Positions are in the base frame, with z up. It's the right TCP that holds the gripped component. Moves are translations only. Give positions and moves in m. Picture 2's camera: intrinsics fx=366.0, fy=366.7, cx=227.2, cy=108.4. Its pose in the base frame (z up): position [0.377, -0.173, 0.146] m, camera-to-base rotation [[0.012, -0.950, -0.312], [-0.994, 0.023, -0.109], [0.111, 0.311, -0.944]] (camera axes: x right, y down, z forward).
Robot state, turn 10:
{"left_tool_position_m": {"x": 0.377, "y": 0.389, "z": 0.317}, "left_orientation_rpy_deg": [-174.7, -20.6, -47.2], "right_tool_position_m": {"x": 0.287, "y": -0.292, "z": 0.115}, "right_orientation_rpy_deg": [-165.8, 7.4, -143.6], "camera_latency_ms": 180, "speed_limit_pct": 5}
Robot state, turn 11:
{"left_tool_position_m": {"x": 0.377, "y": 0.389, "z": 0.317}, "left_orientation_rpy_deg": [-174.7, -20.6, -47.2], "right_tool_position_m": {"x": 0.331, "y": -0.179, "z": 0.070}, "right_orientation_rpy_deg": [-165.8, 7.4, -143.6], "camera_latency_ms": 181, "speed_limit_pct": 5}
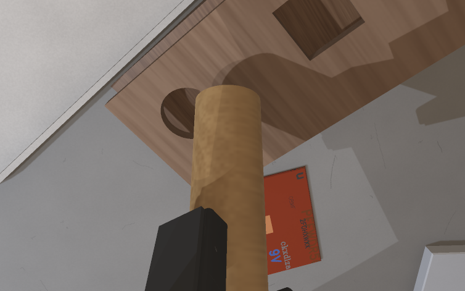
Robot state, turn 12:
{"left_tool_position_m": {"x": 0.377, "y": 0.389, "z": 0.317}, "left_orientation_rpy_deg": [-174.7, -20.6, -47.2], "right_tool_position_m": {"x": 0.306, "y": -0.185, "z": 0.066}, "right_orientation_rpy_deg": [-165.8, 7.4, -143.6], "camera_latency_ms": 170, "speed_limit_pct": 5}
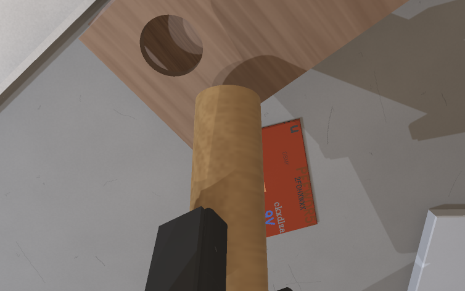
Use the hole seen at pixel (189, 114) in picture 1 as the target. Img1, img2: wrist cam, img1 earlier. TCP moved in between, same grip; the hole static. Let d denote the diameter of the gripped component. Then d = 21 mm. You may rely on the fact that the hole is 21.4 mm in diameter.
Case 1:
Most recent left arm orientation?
[-174.7, -20.6, -47.2]
